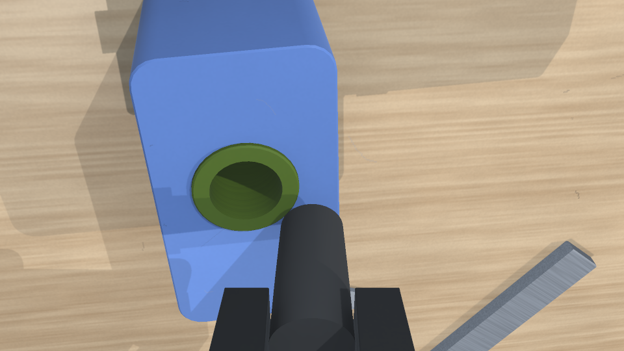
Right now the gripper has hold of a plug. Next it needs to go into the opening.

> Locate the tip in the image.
(311, 228)
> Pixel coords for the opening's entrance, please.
(246, 191)
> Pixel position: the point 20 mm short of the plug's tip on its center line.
(311, 293)
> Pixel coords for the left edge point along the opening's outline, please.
(209, 196)
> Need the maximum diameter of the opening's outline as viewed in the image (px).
73
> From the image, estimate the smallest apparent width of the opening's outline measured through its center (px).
58
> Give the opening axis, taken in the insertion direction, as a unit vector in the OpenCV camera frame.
[-0.14, -0.59, 0.80]
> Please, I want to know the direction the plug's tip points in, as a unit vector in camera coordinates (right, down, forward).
[0.00, -0.59, 0.81]
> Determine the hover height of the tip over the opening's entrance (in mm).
4
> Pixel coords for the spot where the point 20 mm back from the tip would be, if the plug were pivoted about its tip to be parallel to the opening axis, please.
(325, 293)
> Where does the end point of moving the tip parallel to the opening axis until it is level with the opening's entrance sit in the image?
(309, 217)
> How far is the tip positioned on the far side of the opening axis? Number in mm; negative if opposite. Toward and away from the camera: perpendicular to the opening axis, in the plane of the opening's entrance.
10
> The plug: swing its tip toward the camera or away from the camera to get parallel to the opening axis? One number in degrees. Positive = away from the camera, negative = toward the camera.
-1.0
